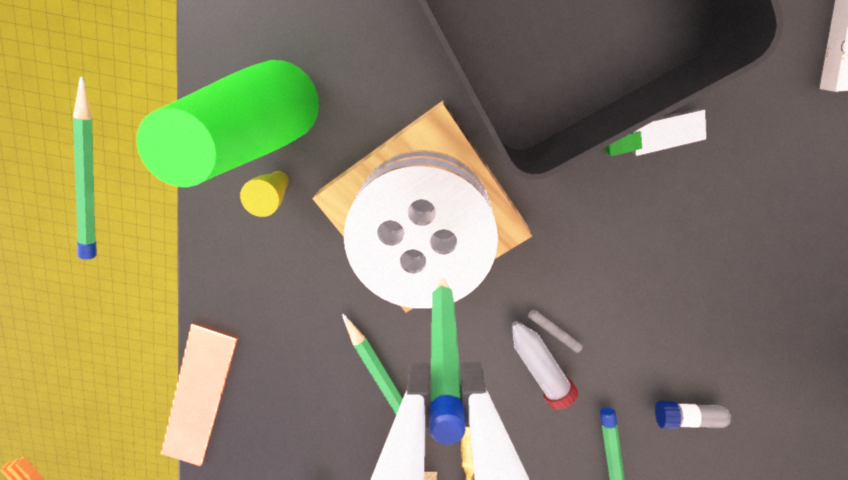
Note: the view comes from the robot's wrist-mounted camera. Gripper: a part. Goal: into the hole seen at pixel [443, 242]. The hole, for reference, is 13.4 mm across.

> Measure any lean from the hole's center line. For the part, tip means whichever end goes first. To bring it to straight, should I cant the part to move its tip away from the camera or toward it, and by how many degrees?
Tip toward the camera, 3°
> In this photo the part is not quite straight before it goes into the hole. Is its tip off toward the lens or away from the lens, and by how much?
Away from the lens, 3°
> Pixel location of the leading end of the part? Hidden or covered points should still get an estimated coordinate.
[442, 276]
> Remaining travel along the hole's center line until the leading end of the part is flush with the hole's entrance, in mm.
14.9 mm
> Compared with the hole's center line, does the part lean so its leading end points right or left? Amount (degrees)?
1° left
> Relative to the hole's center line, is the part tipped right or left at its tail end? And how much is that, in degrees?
1° right
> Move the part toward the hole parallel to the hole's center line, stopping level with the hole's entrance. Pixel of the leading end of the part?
[442, 262]
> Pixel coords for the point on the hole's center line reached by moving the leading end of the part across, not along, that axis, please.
[443, 254]
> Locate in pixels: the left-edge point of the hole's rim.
[429, 242]
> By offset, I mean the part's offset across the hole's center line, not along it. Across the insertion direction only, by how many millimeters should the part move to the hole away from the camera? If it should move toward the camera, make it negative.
-10.7 mm
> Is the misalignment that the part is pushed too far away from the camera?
Yes
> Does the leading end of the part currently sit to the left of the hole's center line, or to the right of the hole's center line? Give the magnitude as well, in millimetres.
0.5 mm left
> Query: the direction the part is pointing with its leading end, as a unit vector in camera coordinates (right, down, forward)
[0.03, -0.34, 0.94]
